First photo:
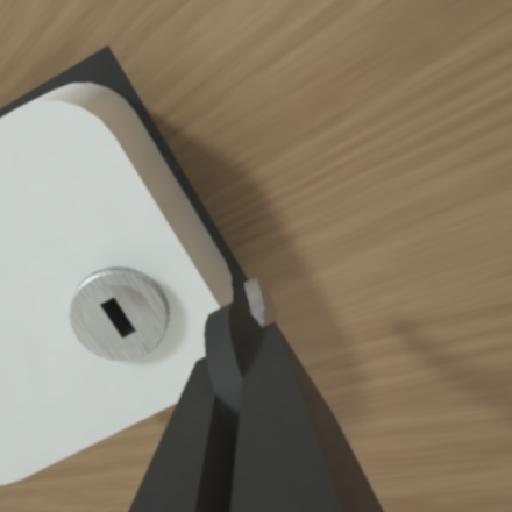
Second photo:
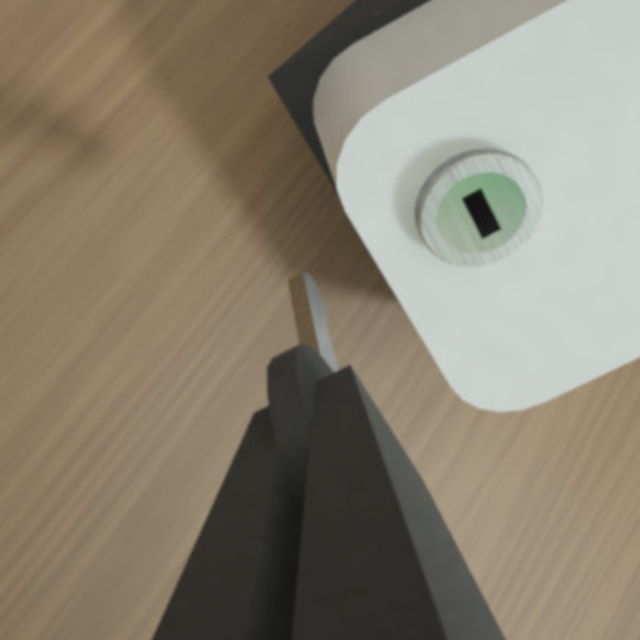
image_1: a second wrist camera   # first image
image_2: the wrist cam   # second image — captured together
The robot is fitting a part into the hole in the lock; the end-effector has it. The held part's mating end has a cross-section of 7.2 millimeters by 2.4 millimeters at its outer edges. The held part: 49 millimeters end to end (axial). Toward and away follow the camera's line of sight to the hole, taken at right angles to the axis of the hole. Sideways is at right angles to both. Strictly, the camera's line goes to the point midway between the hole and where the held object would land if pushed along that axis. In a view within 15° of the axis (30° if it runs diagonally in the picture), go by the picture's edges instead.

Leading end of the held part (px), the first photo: (259, 288)
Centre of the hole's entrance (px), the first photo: (118, 317)
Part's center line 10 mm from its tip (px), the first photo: (261, 314)
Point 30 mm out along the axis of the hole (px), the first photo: (82, 415)
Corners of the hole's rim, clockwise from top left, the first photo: (99, 304), (114, 296), (136, 331), (122, 338)
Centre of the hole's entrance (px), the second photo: (481, 213)
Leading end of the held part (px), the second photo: (305, 282)
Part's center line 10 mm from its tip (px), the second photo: (314, 325)
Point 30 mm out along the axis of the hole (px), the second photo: (565, 343)
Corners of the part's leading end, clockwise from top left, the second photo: (294, 281), (308, 273), (316, 284), (301, 291)
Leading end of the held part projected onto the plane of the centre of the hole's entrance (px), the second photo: (301, 267)
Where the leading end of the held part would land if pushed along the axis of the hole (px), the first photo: (258, 279)

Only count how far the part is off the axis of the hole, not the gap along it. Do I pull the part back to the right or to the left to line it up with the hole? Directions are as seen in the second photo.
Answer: right

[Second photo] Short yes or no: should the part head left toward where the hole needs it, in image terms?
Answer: No

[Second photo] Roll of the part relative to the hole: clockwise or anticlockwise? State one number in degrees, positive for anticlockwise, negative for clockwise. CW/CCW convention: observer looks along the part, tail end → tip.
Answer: 0

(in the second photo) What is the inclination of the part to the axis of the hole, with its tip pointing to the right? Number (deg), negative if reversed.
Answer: 0
